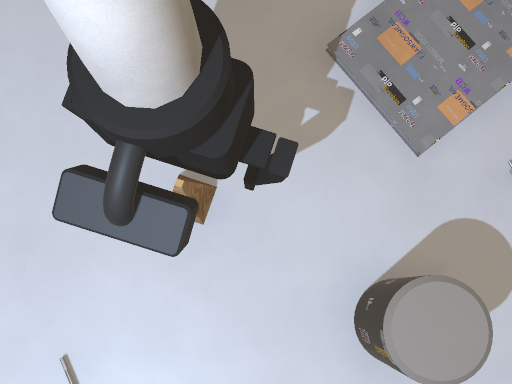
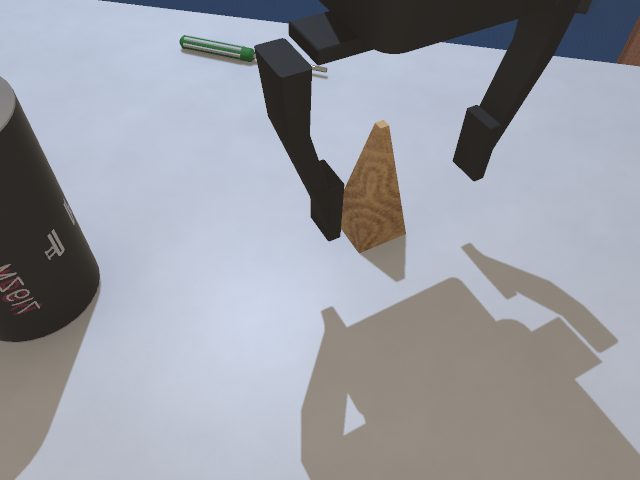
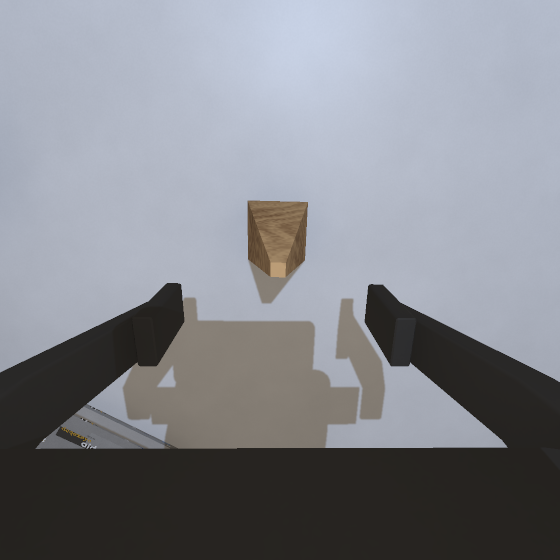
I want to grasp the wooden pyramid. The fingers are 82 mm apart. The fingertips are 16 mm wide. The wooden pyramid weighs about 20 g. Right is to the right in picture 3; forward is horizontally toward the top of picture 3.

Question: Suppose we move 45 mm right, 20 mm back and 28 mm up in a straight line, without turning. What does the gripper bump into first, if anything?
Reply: Nothing
